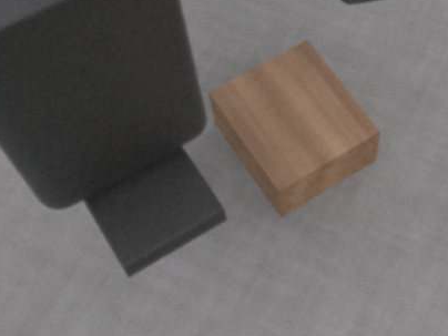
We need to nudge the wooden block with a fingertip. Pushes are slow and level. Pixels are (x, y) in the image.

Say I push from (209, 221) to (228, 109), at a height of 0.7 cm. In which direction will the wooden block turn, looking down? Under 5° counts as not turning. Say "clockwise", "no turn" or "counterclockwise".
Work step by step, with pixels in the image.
In the image, it goes mostly up.
The center of mass is at (294, 127). Projected to the push's height, it's at (294, 132).
The push's line passes left of the center of mass.
Pushing up, left of the center of mass, turns it clockwise.
Answer: clockwise
